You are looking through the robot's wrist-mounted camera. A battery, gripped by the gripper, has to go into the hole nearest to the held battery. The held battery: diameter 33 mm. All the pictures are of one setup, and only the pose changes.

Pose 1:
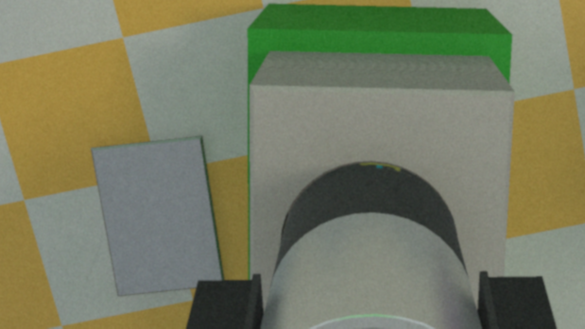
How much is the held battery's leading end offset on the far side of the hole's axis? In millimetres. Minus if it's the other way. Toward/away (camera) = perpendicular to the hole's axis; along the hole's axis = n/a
-0.2
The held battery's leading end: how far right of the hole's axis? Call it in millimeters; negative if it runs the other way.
0.1
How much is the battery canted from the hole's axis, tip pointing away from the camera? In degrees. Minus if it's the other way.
0
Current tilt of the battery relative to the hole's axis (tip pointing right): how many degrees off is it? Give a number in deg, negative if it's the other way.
0
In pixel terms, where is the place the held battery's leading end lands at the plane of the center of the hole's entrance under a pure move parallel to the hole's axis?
(369, 245)
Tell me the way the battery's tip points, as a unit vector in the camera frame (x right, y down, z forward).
[0.00, -0.20, 0.98]

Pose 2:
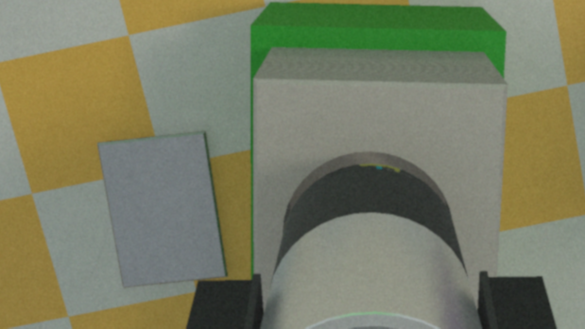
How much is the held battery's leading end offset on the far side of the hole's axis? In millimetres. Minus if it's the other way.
-0.2
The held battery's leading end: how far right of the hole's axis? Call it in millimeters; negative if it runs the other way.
0.2
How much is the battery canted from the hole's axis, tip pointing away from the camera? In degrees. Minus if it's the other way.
0
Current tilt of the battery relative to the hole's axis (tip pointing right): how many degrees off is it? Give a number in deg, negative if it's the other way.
0
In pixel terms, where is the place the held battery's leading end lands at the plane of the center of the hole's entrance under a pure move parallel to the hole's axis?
(369, 232)
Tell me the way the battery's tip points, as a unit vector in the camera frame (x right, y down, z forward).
[0.00, -0.19, 0.98]

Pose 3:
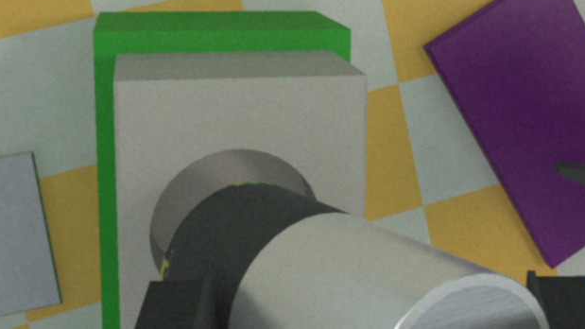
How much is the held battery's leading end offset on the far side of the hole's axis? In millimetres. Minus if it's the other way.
2.6
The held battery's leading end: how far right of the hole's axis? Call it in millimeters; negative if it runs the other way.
-0.9
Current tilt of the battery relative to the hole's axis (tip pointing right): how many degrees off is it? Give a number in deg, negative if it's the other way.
-21
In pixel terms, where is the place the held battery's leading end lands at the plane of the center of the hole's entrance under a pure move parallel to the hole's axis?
(236, 245)
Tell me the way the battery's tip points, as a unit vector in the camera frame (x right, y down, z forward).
[-0.58, -0.10, 0.81]

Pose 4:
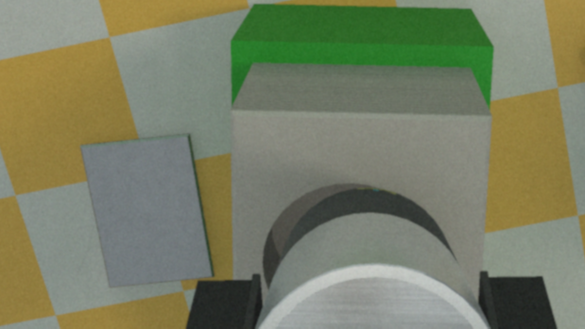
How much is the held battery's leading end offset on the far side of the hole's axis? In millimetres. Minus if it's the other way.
0.0
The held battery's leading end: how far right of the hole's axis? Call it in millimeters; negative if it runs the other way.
3.4
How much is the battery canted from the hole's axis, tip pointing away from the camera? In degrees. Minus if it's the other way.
14
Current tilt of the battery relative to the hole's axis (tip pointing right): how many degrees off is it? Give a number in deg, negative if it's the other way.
-1
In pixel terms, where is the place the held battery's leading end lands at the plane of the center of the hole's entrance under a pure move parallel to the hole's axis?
(366, 264)
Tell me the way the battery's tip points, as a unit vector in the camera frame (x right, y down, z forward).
[-0.02, -0.03, 1.00]

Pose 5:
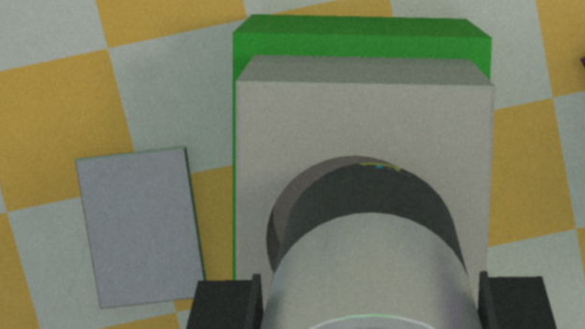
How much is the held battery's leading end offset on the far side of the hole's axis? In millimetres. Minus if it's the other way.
0.2
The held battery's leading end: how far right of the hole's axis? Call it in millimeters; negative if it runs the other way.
3.0
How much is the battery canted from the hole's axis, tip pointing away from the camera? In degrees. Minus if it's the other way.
-2
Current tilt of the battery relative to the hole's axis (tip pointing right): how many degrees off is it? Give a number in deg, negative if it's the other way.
1
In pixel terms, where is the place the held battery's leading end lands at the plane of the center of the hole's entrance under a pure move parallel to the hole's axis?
(369, 240)
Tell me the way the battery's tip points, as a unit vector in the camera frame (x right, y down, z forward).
[0.00, -0.20, 0.98]

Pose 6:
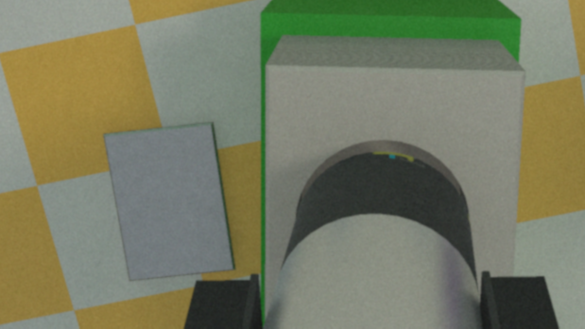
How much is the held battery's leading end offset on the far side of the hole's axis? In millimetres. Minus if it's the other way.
0.1
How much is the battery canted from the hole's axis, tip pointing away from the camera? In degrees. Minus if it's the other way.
-5
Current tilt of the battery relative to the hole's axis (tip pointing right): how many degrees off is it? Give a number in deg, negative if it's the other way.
4
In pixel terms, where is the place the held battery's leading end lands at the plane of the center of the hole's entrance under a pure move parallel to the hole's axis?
(382, 224)
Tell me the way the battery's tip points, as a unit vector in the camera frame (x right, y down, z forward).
[0.06, -0.29, 0.96]

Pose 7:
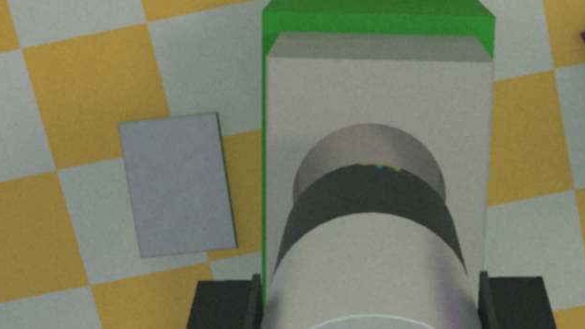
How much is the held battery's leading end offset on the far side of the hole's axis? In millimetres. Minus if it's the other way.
0.0
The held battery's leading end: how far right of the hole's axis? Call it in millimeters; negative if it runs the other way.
0.0
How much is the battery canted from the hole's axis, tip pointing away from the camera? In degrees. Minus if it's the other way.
0
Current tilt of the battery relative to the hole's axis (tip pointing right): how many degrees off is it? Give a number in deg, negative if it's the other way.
0
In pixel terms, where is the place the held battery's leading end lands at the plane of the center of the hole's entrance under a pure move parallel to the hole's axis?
(369, 197)
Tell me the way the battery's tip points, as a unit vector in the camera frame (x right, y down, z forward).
[0.00, -0.20, 0.98]

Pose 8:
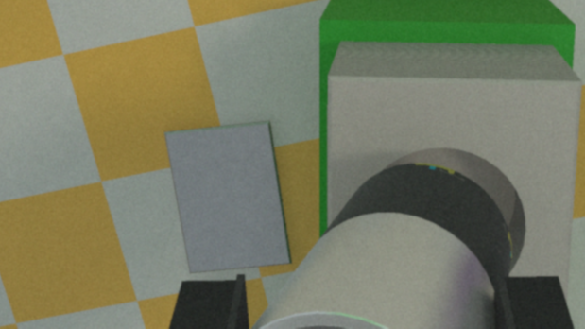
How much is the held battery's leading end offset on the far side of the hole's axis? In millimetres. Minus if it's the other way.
-0.8
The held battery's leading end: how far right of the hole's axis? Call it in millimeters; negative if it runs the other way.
-3.5
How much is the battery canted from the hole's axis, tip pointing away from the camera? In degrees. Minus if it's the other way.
2
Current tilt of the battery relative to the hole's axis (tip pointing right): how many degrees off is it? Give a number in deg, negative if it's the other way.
11
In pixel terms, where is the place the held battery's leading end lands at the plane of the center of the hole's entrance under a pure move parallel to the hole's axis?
(422, 226)
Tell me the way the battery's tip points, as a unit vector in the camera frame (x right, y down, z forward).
[0.24, -0.20, 0.95]
